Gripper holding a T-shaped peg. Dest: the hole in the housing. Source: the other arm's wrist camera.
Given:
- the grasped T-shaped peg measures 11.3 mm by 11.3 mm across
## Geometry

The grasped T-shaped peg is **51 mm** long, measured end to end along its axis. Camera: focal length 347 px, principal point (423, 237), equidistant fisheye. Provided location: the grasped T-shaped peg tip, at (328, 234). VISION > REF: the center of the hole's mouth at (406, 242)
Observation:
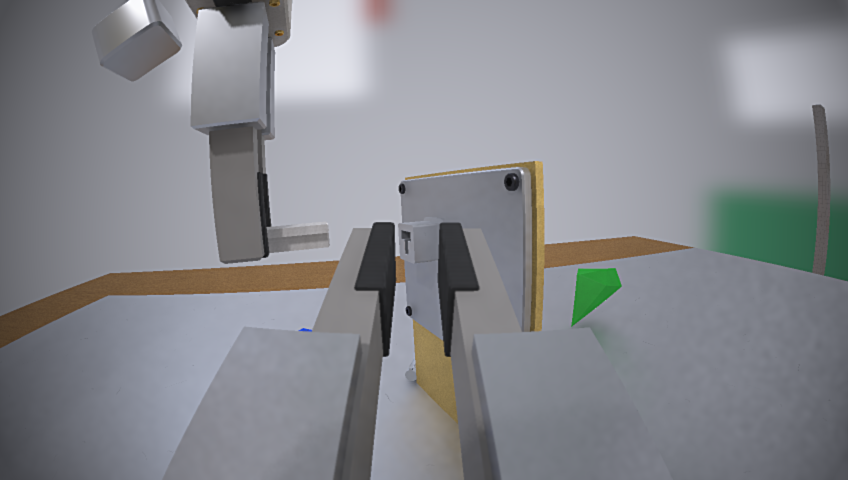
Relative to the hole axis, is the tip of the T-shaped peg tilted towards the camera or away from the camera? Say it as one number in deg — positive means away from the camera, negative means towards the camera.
-8

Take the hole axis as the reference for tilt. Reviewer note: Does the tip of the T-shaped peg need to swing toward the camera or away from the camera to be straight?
The tip needs to swing 8° away from the camera.

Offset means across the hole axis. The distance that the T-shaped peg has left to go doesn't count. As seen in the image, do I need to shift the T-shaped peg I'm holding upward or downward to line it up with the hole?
downward

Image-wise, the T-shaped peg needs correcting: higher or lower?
Lower

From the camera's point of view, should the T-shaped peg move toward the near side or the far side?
Toward the far side.

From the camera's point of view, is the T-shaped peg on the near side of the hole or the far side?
The near side.
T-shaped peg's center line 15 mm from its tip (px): (297, 237)
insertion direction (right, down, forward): [0.89, -0.10, 0.43]
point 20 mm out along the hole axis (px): (369, 247)
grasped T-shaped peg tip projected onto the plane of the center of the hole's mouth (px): (407, 226)
